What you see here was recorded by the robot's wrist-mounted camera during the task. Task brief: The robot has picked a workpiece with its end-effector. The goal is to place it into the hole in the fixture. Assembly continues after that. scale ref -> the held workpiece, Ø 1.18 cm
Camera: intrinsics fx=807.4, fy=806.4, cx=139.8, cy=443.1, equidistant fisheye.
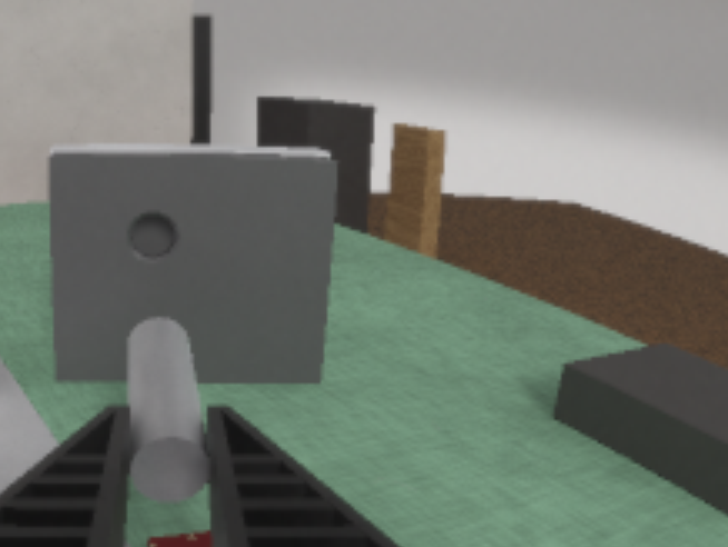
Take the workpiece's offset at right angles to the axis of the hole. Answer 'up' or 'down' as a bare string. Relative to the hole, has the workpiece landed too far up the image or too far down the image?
down
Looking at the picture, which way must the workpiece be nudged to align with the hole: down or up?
Up
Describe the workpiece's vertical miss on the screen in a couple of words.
Too far down
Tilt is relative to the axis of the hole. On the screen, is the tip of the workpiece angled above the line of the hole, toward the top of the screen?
Yes
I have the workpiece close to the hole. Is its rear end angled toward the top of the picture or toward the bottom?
Bottom
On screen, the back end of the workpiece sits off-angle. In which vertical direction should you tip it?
Up
